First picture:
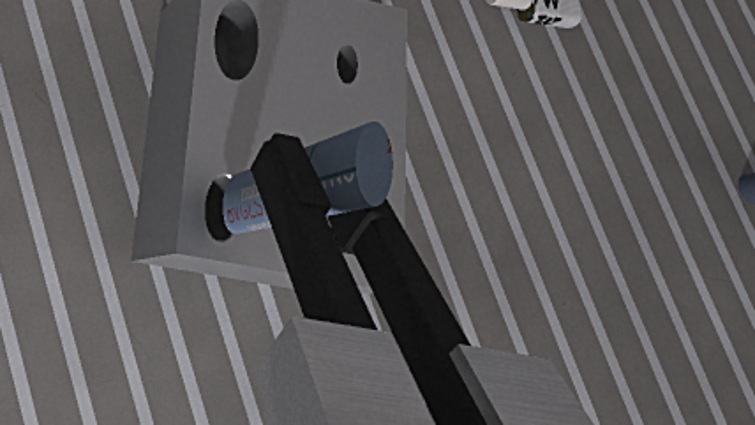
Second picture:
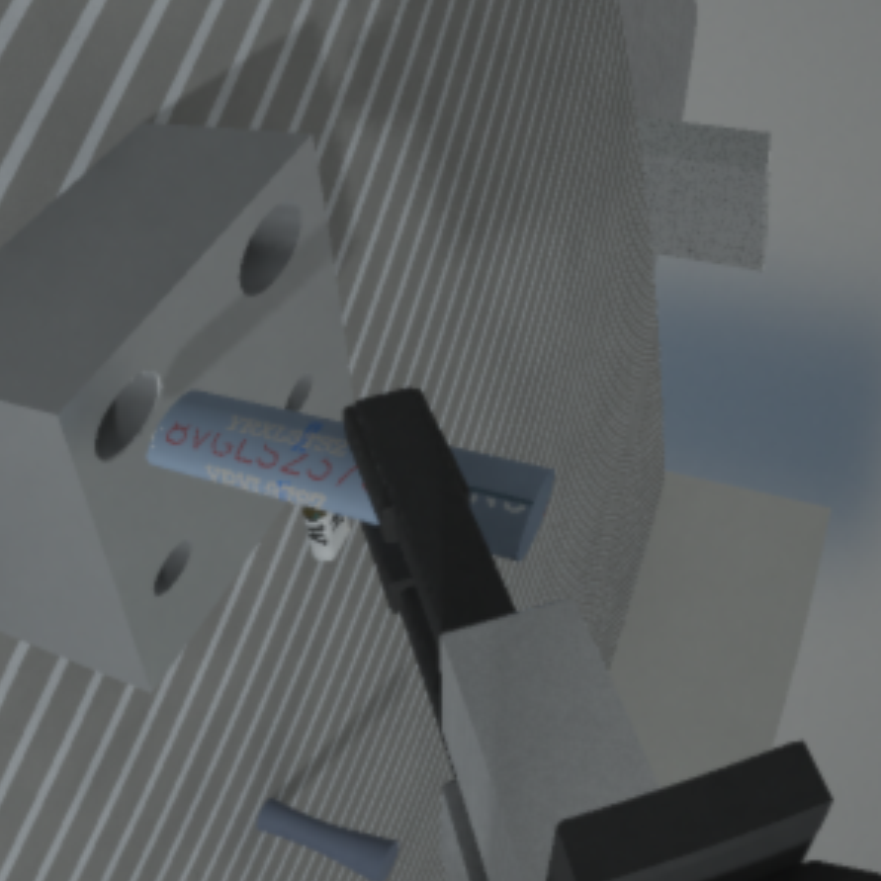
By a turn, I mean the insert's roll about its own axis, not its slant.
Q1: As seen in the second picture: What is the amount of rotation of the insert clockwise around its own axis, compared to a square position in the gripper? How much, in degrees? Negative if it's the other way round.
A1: 0.0
